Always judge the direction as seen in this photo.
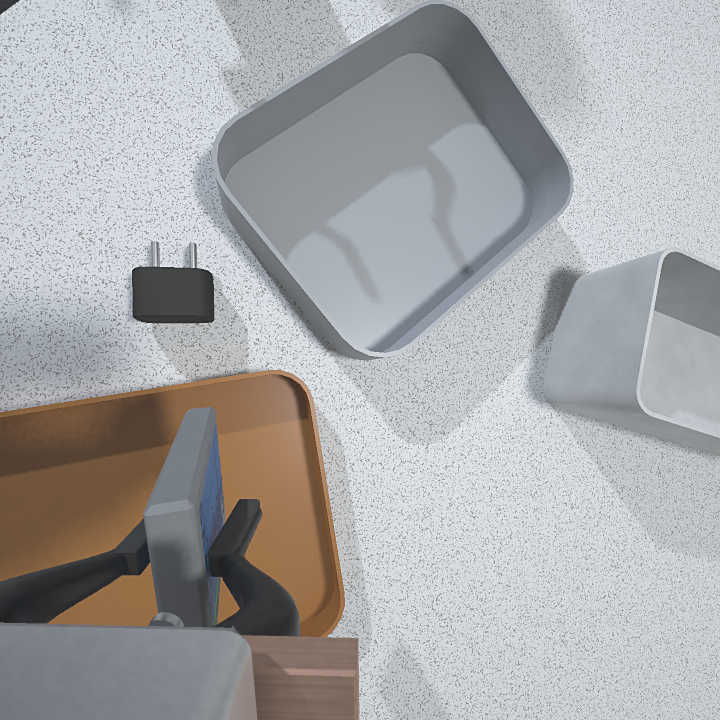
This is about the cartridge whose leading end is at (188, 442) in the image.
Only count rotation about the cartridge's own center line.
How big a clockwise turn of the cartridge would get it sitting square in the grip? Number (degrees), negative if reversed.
+18
